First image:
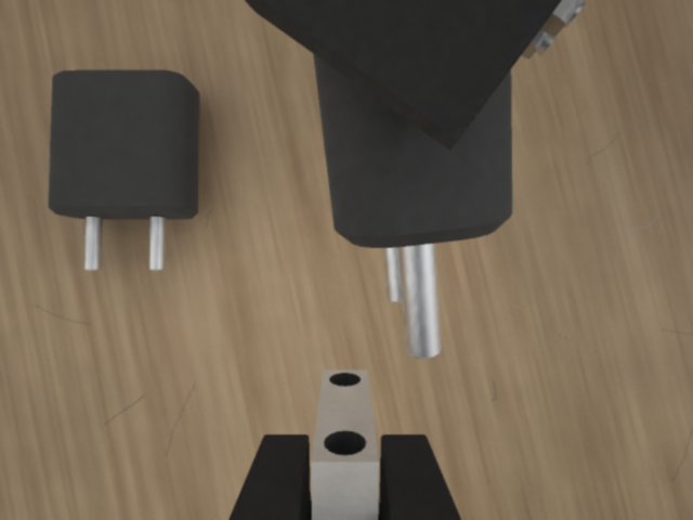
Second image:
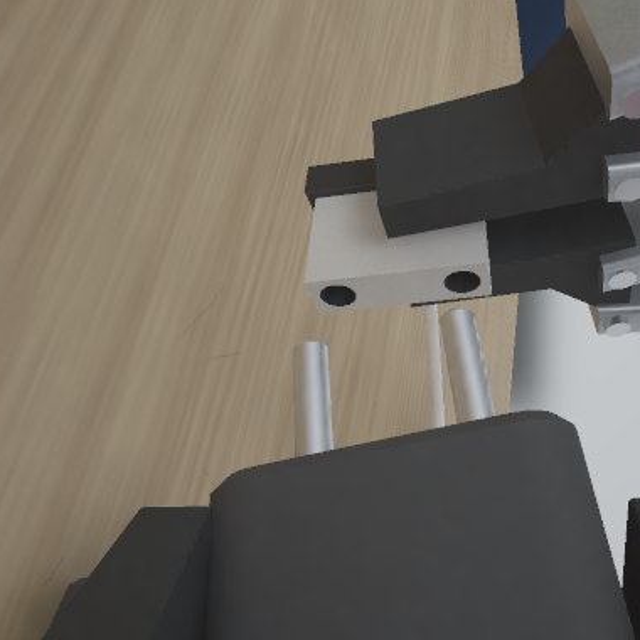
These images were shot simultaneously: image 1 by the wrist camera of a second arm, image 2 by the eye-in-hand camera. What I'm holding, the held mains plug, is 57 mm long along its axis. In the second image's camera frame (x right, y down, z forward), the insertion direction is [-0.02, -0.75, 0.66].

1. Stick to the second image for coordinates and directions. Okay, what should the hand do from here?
Swing the held mains plug's tail end 8° left and 5° closer to the camera, pivoting on its tip. Move the held mains plug 0.22 cm right and 0.94 cm farther from the camera. Then guide it straight in.
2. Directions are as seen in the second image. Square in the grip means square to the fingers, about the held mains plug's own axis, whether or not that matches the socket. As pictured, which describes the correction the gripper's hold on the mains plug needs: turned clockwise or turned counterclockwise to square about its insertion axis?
It needs to be turned clockwise.
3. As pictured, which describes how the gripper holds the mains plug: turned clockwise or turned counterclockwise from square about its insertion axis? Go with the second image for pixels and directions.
It's held turned counterclockwise from square.
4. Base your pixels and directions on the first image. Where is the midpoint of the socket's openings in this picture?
x=345, y=406
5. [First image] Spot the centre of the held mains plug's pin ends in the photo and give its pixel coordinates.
x=410, y=322
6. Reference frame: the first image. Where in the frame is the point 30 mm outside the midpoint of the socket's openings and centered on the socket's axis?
x=345, y=208
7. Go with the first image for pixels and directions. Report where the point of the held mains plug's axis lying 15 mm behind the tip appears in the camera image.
x=402, y=222
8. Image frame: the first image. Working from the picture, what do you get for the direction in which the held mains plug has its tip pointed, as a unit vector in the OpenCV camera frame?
[0.11, 0.96, 0.25]
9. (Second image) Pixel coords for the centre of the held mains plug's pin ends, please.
x=382, y=330
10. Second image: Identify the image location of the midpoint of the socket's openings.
x=399, y=289
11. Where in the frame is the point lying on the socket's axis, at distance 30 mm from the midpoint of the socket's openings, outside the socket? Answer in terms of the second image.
x=395, y=492
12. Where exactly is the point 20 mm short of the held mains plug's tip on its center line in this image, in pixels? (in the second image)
x=401, y=494
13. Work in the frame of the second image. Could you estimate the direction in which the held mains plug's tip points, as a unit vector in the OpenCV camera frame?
[-0.15, -0.80, 0.58]
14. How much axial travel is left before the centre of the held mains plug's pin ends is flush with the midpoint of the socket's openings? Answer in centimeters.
1.32 cm
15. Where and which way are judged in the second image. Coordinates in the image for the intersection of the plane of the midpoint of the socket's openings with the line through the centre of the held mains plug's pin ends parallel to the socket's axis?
x=385, y=248
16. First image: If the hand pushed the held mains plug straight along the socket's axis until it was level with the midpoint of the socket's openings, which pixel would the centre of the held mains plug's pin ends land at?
x=408, y=406
